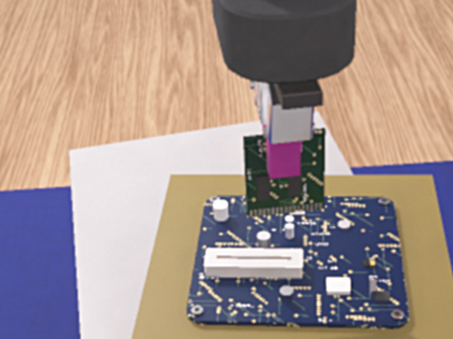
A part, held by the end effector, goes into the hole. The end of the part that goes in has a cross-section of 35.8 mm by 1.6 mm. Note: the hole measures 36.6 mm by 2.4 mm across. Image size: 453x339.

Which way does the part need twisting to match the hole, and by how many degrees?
Clockwise, 11°
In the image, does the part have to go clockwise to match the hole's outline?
Yes.
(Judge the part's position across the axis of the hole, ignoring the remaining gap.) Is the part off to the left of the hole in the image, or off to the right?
It's off to the right.
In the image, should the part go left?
Yes
